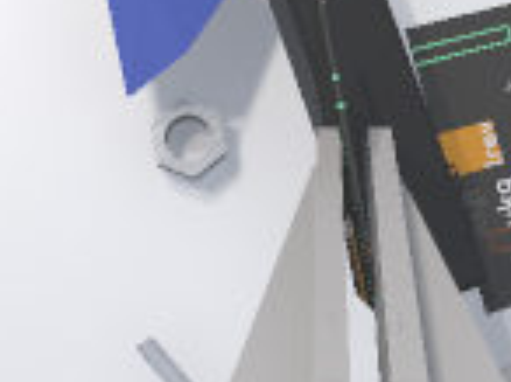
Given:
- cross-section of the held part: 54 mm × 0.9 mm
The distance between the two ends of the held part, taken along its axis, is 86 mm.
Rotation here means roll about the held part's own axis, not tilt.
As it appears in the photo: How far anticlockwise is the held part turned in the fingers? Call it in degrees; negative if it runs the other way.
11
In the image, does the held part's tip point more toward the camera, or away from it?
away
